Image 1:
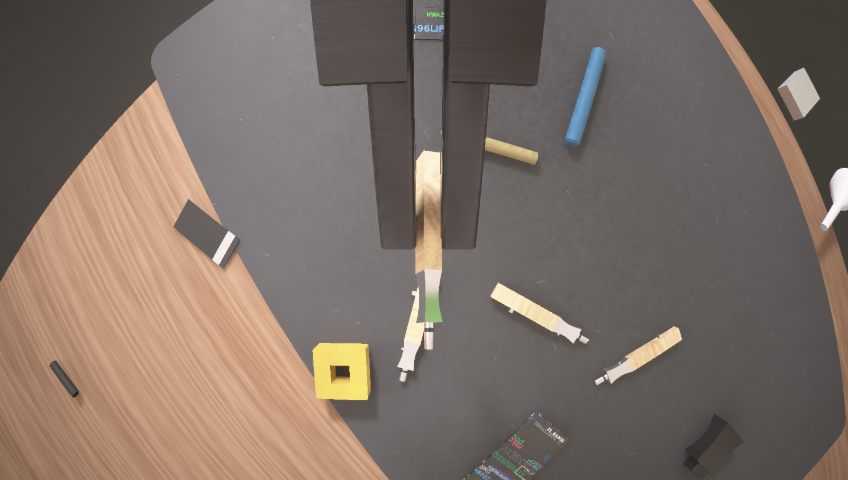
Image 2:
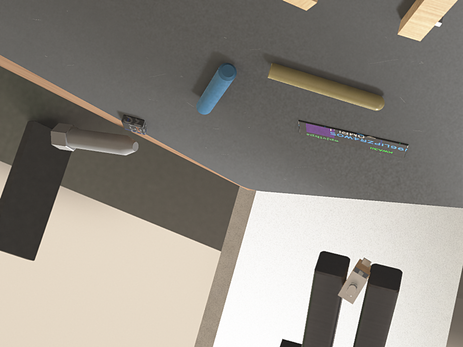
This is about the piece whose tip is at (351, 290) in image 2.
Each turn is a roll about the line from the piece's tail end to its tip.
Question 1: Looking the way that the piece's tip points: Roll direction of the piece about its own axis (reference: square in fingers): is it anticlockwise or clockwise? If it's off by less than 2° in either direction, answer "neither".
anticlockwise

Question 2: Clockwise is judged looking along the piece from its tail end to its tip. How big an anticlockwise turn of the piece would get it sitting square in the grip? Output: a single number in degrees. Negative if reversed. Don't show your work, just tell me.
-18
